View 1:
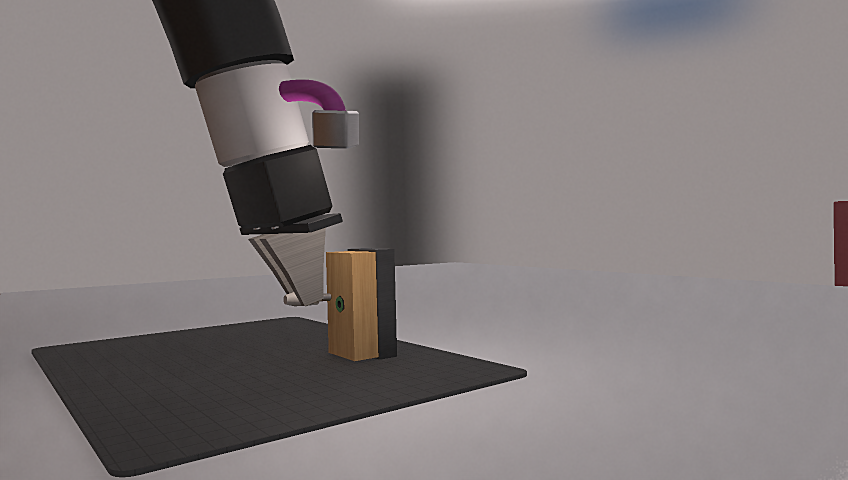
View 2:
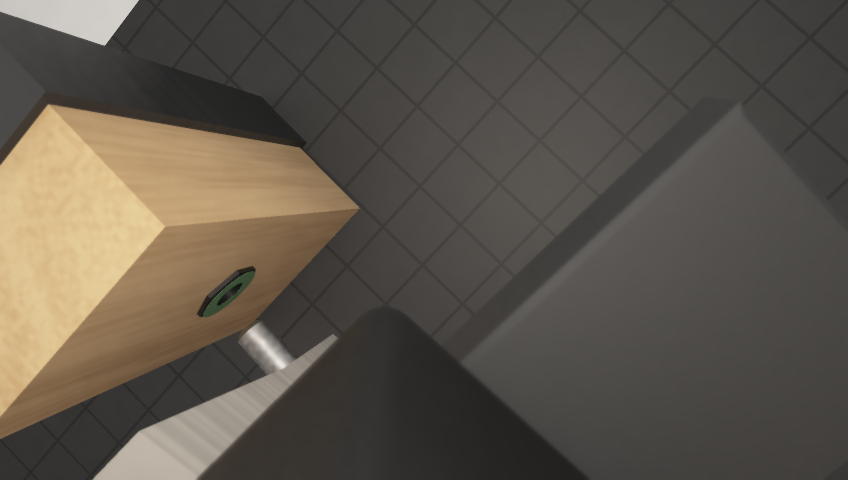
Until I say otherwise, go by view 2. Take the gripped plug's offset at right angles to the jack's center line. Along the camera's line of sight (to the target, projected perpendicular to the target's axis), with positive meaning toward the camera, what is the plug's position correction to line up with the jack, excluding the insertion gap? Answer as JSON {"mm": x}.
{"mm": -6.1}

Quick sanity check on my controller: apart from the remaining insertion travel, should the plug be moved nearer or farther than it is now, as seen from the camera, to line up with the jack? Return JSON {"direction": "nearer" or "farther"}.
{"direction": "farther"}

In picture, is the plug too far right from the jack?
No

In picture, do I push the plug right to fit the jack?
Yes

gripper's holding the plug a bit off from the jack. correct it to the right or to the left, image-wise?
to the right
